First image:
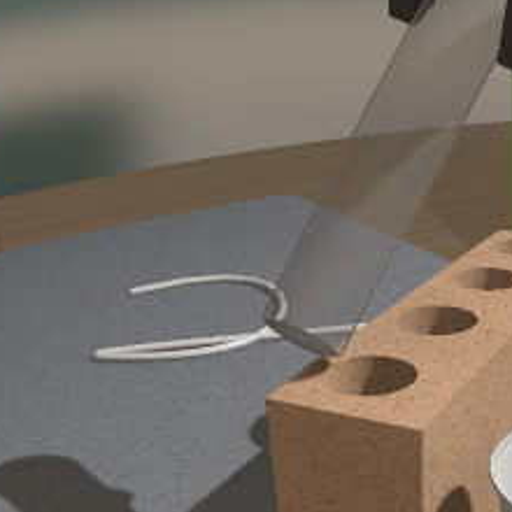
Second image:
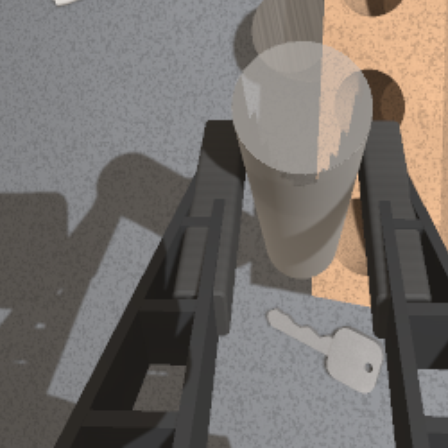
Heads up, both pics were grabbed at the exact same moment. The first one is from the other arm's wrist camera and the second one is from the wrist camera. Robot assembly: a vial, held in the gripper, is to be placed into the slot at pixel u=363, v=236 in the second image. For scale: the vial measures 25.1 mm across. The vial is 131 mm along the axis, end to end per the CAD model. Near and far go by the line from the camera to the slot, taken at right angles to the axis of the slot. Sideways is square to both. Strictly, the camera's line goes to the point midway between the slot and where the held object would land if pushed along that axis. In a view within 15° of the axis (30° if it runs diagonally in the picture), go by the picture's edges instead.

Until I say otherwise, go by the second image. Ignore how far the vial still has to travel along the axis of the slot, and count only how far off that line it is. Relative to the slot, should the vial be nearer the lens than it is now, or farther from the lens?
Nearer

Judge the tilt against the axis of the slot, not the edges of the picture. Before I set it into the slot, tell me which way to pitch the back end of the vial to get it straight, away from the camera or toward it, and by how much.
Away from the camera by 30°

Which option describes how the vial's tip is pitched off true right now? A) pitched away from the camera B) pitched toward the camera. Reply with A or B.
A
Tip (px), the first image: [300, 337]
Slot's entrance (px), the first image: [369, 374]
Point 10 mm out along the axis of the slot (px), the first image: [368, 341]
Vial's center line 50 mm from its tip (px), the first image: [382, 176]
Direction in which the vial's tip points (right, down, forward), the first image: [-0.45, 0.85, 0.26]
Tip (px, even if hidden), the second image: [301, 241]
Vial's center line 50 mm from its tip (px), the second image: [301, 208]
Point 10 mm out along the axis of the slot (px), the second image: [354, 241]
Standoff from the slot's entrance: 9.3 mm
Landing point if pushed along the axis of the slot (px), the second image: [311, 236]
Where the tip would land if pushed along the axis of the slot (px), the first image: [303, 367]

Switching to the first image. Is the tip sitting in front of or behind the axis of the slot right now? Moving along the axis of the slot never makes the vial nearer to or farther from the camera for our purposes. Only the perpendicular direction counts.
Behind

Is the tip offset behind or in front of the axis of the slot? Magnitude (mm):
Behind, 8.0 mm
